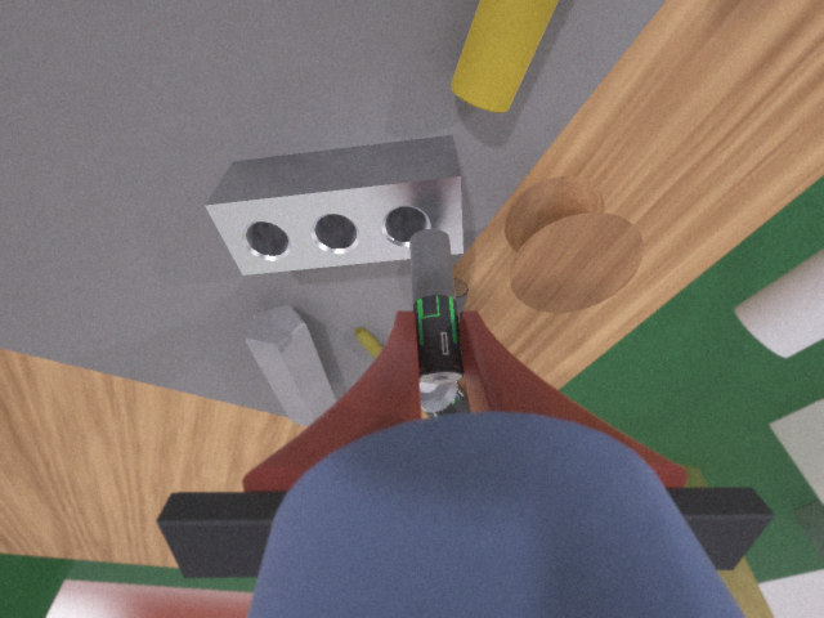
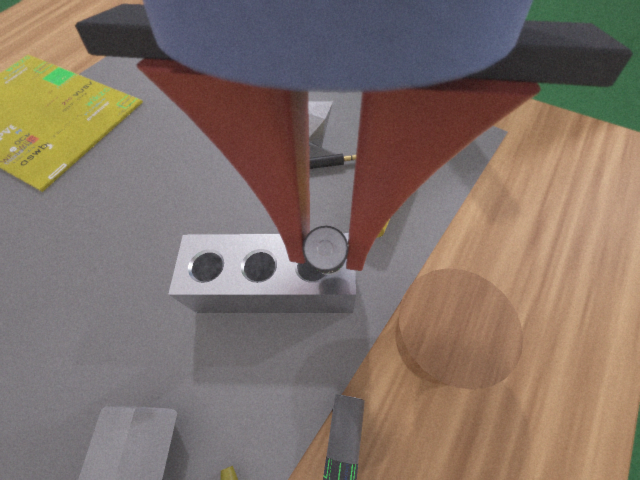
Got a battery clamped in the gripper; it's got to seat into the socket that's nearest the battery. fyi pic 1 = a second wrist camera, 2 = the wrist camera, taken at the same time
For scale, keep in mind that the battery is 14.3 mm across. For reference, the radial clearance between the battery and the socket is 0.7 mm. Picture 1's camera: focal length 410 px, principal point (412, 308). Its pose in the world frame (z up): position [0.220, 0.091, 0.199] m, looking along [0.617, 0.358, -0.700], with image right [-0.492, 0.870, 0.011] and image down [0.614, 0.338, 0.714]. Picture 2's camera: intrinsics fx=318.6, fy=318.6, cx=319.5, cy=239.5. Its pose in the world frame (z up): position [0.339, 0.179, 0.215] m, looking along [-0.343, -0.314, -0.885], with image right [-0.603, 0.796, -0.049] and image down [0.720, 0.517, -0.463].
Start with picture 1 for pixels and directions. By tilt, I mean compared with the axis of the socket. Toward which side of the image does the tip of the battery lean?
Left

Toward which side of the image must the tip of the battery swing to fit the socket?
Right

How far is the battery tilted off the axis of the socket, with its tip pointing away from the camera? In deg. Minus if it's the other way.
-20

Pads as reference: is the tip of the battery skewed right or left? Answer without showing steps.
Left
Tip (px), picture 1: (429, 239)
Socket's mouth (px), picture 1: (406, 227)
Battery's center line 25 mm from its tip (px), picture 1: (434, 303)
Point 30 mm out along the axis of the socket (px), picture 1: (406, 281)
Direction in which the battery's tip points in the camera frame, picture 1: [-0.05, -0.91, 0.41]
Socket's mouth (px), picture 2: (312, 265)
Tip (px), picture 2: (329, 259)
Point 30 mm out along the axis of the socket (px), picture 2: (307, 236)
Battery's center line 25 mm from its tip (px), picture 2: (327, 255)
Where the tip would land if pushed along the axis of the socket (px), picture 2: (329, 266)
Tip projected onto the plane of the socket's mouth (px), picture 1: (428, 226)

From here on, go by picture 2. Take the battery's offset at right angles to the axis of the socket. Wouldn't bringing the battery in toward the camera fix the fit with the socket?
No

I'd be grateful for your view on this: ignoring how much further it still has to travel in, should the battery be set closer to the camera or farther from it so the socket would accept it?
farther
